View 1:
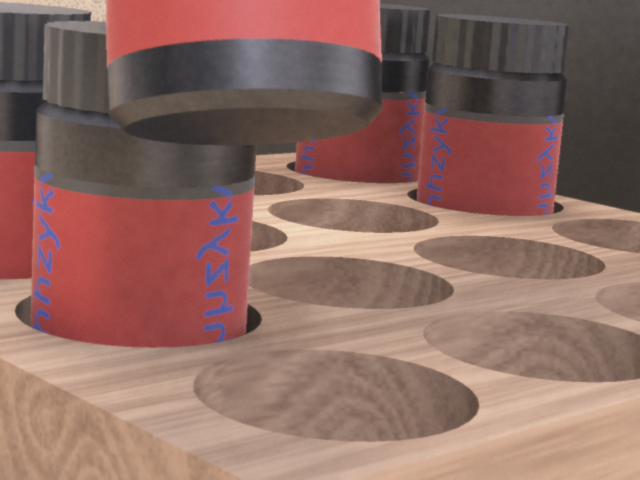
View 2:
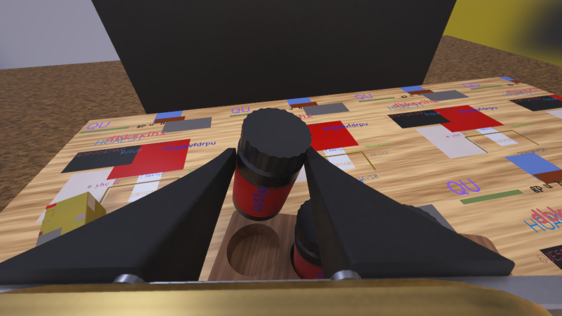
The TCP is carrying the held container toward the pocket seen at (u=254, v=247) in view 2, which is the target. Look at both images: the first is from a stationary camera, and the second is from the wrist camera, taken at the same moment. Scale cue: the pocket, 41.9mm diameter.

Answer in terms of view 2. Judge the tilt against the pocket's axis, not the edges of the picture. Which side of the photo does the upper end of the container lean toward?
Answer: The right.
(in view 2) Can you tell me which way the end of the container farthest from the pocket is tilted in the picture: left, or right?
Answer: Right
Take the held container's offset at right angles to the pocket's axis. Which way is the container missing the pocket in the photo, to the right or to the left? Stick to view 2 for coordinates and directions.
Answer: It's missing it to the right.
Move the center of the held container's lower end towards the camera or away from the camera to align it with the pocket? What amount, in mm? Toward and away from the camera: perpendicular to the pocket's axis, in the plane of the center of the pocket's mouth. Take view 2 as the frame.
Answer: 15 mm towards
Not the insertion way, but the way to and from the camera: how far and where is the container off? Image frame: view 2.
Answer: 15 mm too far from the camera
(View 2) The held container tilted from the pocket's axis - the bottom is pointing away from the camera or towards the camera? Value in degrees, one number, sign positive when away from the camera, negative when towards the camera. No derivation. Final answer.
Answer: 12.3
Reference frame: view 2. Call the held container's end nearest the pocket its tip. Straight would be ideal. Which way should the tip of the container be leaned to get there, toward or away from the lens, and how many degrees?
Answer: Toward the lens, 12.3°
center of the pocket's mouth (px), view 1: (336, 391)
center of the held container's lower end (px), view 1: (246, 128)
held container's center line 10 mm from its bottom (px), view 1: (244, 54)
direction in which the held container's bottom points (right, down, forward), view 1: [0.03, 1.00, -0.07]
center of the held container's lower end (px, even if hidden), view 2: (258, 197)
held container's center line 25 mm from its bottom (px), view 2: (264, 178)
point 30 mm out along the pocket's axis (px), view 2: (249, 225)
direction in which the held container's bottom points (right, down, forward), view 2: [-0.22, 0.63, 0.74]
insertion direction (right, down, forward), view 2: [0.03, 0.76, 0.65]
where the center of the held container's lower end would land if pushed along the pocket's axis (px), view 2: (262, 227)
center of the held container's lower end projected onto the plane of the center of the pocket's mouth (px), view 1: (230, 405)
